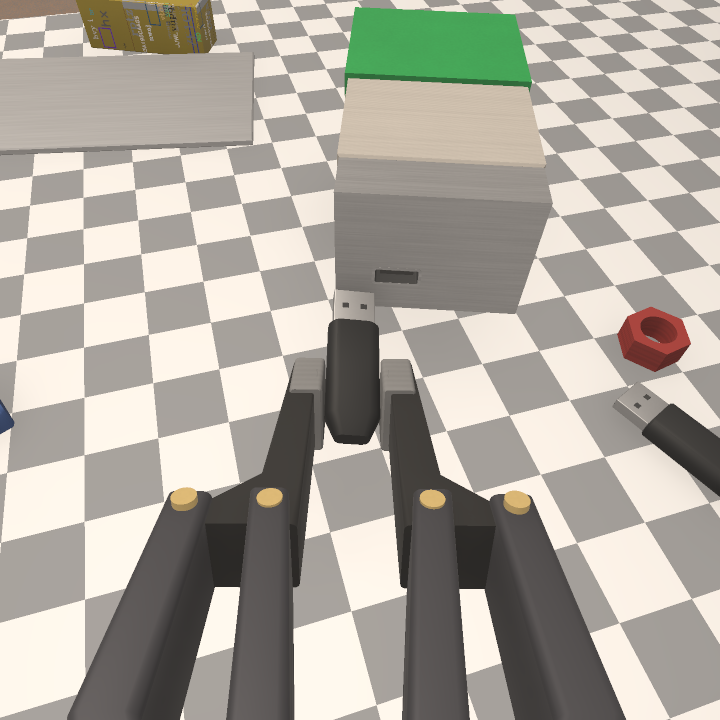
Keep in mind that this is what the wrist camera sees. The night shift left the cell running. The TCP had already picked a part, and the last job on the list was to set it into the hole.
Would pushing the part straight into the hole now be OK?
Not yet. Swing the part's rear end 3 degrees to the left and 5 degrees toward the viewer, pivoting on its tip. Turn it 7 degrees anticlockwise, as seen from its rear end. Move the part 12.2 mm to the right and 7.8 mm toward the viewer. Then guide it straight in.

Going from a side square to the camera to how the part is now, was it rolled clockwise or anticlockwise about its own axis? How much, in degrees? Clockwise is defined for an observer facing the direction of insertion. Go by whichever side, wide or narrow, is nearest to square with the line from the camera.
clockwise, 7 degrees

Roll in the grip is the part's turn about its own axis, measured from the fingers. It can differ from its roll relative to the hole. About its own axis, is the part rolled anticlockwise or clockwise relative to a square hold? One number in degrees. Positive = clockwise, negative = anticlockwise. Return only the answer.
7

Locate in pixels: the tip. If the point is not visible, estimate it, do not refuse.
(353, 295)

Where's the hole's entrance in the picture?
(396, 276)

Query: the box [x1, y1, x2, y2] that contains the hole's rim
[374, 269, 418, 284]

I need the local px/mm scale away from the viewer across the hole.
2.5

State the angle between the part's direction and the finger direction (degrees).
29 degrees

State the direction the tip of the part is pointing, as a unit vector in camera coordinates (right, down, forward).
[0.00, -0.84, 0.54]

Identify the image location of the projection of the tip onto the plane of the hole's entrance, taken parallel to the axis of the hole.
(353, 293)

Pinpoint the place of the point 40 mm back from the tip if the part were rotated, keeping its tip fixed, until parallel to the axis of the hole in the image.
(343, 407)
